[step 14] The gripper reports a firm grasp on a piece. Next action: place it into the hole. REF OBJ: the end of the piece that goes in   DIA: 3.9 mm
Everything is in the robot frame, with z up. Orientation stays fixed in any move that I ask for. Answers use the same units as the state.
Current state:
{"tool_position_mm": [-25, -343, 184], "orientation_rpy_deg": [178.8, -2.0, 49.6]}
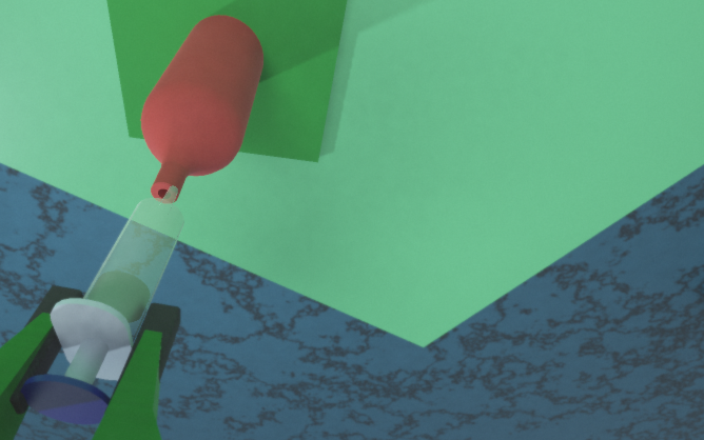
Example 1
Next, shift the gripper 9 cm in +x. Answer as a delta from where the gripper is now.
[90, 0, 0]
